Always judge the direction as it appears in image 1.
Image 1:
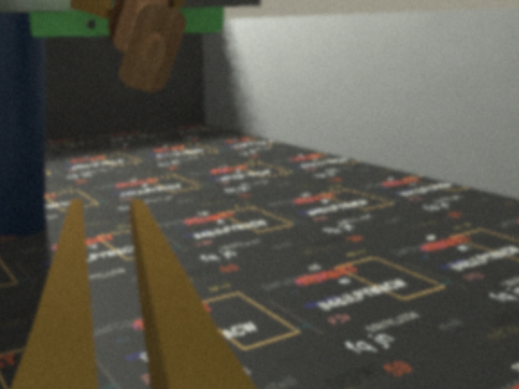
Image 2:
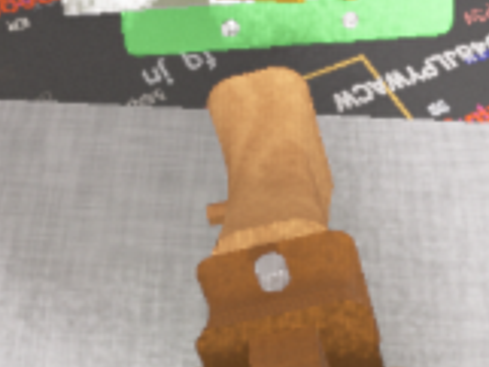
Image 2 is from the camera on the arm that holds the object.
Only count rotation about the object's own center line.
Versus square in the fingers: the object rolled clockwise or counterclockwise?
clockwise
